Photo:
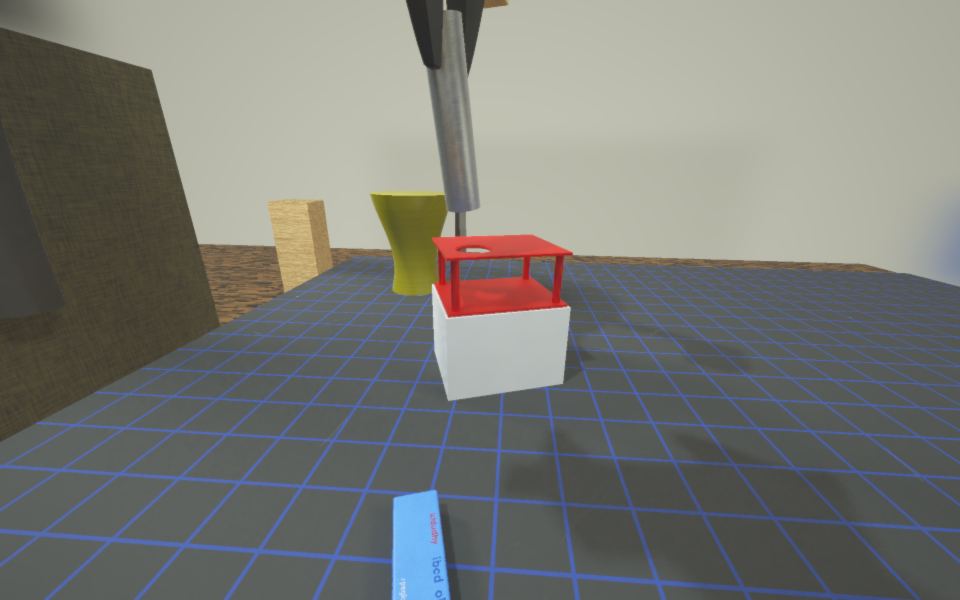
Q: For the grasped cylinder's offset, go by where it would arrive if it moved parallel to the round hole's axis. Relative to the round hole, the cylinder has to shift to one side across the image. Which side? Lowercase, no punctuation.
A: right
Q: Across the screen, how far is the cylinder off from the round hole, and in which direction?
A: 5.8 mm to the left
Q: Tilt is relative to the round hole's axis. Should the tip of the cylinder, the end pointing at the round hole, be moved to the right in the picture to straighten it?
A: No
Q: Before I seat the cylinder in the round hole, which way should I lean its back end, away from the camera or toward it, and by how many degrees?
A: Away from the camera, by 8 degrees.
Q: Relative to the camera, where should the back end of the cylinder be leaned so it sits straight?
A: Away from the camera
